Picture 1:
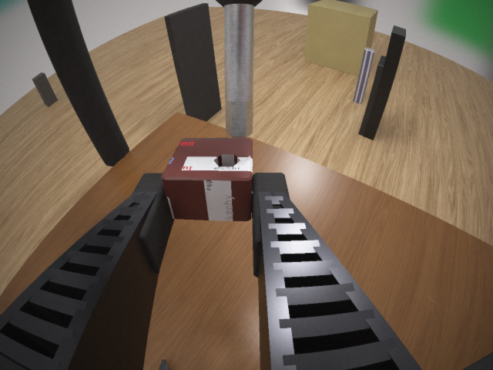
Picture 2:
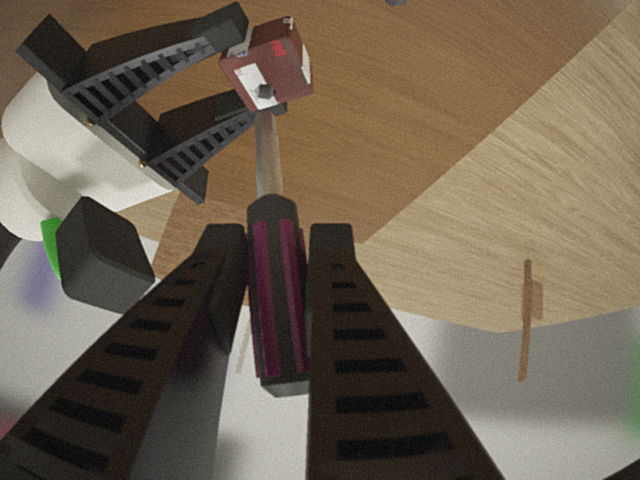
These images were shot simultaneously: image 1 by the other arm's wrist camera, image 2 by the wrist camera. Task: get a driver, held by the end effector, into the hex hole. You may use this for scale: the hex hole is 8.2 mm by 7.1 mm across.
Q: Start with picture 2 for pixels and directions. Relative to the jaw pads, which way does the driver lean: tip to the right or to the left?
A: Left
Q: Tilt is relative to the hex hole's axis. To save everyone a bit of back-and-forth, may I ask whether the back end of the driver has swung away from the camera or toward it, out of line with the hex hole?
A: Toward
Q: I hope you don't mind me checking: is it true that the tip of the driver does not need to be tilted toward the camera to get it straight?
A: No
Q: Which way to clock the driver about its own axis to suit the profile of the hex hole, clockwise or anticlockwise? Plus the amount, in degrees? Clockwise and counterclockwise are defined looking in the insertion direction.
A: Clockwise, 2°
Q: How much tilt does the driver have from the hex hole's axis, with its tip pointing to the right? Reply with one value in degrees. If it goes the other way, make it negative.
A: -6
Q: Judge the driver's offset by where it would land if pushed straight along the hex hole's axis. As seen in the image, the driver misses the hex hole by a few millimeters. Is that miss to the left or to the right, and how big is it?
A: To the right, 0.9 mm
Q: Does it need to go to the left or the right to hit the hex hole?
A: left
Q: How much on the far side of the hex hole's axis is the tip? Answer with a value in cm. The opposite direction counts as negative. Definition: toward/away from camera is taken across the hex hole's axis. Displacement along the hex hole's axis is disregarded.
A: 0.39
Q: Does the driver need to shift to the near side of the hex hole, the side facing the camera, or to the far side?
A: near
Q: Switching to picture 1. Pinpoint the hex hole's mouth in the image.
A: (226, 160)
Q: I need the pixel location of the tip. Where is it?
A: (239, 134)
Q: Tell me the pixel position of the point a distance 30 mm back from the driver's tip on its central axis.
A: (239, 23)
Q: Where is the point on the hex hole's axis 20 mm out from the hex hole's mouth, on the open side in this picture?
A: (224, 95)
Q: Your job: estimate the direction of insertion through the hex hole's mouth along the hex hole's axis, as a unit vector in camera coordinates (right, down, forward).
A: [0.00, 0.80, 0.60]
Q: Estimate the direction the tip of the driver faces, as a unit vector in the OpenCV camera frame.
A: [0.00, 0.86, 0.51]
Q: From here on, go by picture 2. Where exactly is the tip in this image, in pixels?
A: (265, 117)
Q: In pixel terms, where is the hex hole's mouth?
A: (264, 91)
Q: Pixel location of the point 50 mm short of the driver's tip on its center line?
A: (275, 251)
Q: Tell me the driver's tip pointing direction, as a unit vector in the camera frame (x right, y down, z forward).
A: [-0.15, -0.89, 0.42]
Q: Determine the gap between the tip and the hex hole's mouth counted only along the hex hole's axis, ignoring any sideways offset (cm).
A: 0.91 cm
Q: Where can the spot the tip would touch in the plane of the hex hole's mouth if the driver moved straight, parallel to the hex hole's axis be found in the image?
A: (266, 100)
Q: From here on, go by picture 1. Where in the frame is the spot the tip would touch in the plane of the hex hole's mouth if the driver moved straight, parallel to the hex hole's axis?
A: (239, 162)
